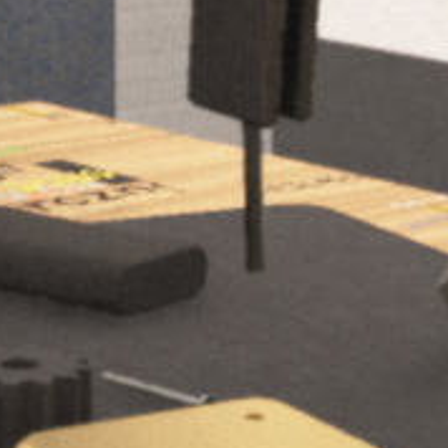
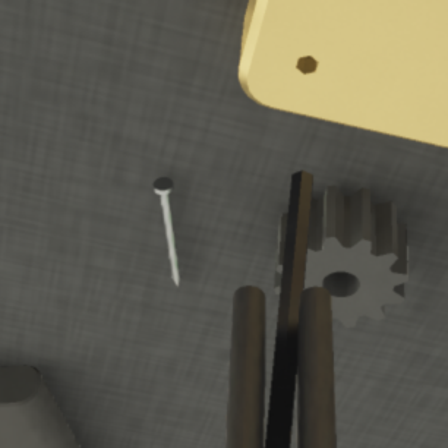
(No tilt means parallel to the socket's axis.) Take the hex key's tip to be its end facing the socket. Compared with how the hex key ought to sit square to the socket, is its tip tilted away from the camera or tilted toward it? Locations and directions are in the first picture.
Toward it
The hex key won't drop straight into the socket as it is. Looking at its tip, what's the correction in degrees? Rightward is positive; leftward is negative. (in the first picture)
-3°
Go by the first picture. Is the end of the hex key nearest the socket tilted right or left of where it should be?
right
